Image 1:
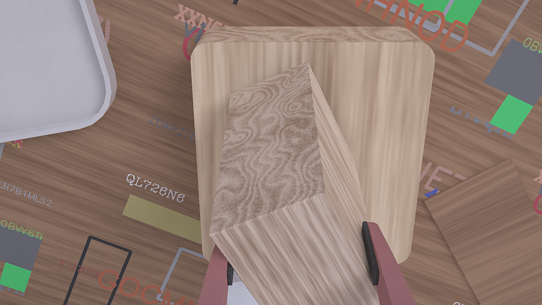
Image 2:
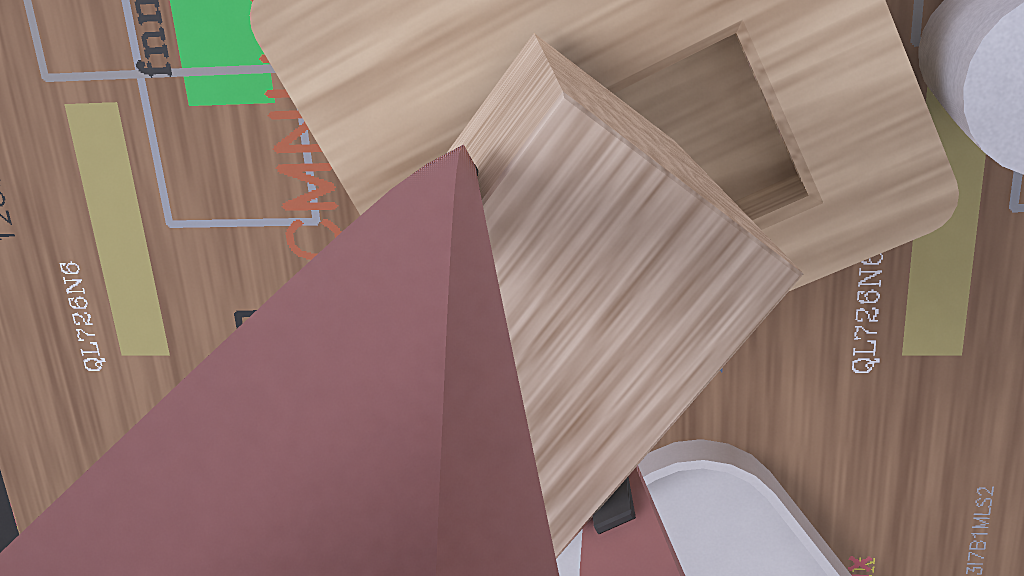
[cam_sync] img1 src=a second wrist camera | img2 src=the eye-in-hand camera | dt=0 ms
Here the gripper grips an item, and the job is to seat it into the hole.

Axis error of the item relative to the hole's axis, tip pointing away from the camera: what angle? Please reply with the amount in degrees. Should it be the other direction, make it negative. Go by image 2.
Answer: 5.1

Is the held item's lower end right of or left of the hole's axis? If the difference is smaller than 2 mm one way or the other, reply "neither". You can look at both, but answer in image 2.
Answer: left

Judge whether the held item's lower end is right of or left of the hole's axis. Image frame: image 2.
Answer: left

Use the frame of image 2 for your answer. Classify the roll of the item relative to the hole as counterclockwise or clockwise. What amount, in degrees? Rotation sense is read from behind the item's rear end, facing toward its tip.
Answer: counterclockwise, 25.5°

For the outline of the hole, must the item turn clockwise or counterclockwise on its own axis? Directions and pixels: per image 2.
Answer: clockwise

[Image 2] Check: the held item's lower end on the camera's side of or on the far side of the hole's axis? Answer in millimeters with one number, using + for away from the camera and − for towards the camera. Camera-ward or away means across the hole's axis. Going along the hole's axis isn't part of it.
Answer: 6.3

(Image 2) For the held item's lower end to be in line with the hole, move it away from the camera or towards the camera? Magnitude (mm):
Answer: towards, 6.3 mm

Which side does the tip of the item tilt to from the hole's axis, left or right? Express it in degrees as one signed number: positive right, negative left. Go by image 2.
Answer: -7.3

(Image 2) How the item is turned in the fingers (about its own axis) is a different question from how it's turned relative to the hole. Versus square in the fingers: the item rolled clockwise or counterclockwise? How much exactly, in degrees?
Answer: counterclockwise, 25.6°
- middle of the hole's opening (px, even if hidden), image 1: (272, 169)
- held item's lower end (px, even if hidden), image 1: (294, 128)
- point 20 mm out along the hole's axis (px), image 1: (273, 189)
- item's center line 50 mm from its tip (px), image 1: (299, 199)
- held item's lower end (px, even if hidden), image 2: (524, 194)
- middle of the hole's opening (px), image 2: (649, 177)
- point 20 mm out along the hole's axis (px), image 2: (649, 206)
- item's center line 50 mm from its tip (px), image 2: (533, 268)
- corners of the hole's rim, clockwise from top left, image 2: (491, 155), (737, 34), (810, 198), (571, 303)
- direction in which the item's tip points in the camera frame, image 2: [-0.02, -0.32, 0.95]
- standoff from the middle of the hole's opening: 6.7 mm
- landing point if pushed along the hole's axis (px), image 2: (528, 184)
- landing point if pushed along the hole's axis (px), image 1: (294, 122)
